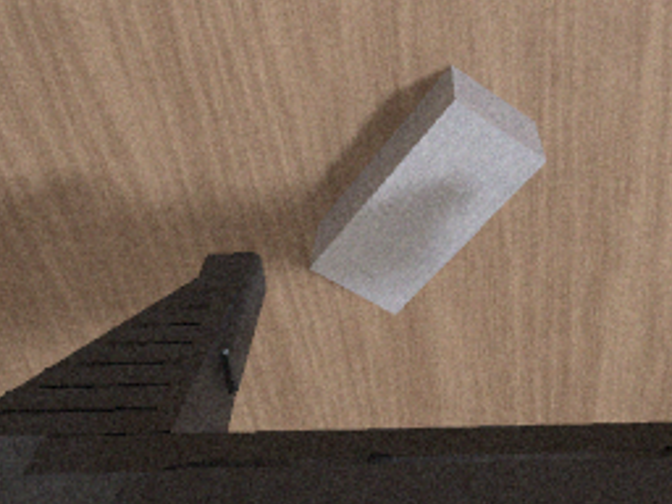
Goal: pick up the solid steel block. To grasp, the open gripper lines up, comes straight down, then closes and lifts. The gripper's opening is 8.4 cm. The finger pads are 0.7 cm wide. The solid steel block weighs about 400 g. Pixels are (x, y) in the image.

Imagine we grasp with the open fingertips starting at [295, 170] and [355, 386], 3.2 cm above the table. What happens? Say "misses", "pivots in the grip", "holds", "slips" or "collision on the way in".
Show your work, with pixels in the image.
Way in: clear.
Between the pads: nothing. They close 0.9 cm short of it.
Answer: misses
